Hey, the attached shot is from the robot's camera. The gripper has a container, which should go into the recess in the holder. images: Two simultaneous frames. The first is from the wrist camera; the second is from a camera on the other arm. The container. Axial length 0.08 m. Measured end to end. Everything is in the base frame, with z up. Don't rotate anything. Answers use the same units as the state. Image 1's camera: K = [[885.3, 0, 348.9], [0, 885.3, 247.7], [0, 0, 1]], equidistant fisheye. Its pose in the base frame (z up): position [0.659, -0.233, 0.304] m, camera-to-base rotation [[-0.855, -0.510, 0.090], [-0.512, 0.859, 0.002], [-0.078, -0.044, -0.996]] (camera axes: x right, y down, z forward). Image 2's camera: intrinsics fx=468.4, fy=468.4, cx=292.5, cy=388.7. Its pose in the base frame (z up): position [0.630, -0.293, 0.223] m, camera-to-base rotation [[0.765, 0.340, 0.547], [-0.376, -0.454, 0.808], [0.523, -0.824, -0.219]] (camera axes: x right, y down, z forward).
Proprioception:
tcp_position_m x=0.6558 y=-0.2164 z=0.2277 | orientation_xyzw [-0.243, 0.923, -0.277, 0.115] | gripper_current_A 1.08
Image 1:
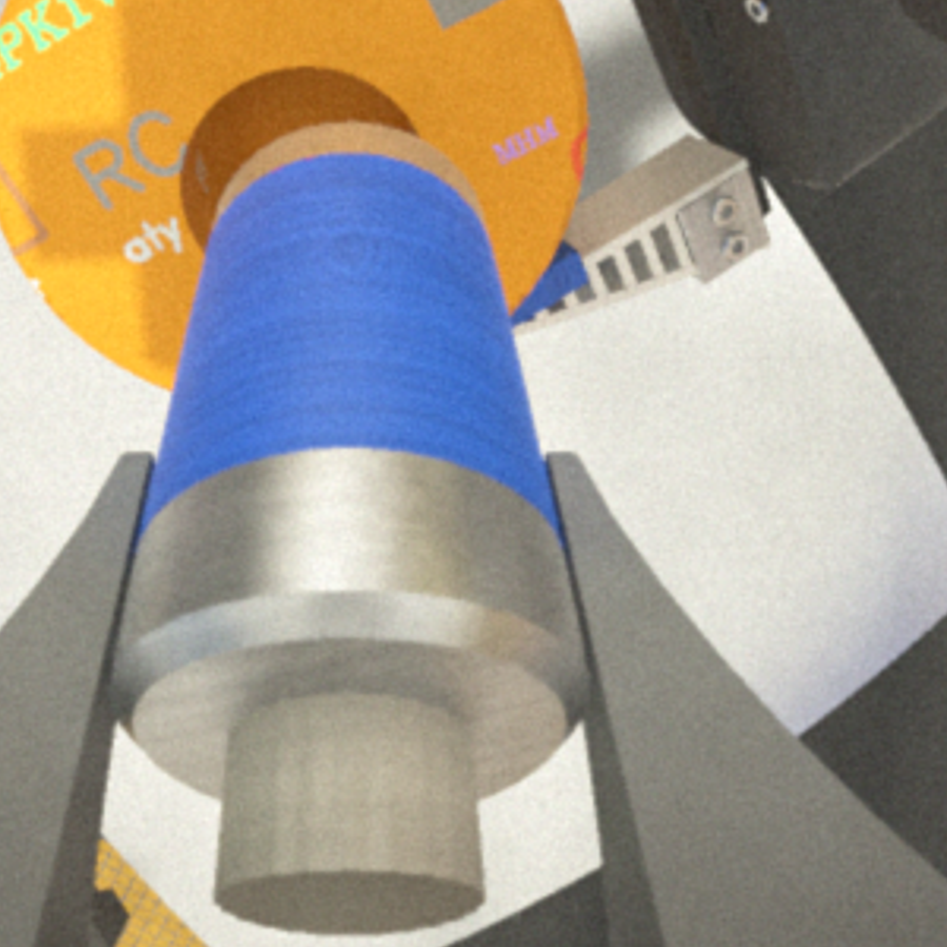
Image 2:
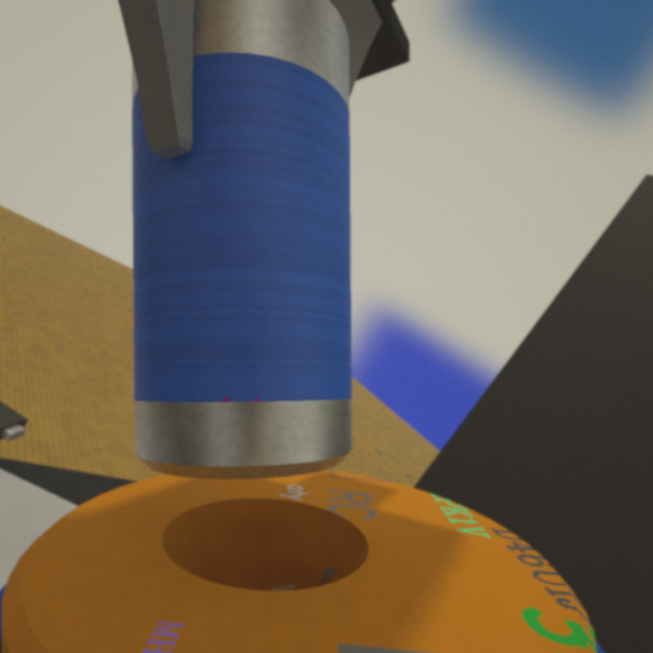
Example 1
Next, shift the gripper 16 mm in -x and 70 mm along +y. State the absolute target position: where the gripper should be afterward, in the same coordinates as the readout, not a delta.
x=0.6398 y=-0.1464 z=0.2277

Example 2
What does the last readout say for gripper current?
1.08 A

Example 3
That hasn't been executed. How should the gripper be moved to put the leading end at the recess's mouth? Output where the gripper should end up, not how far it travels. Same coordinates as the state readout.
x=0.6658 y=-0.2193 z=0.2168
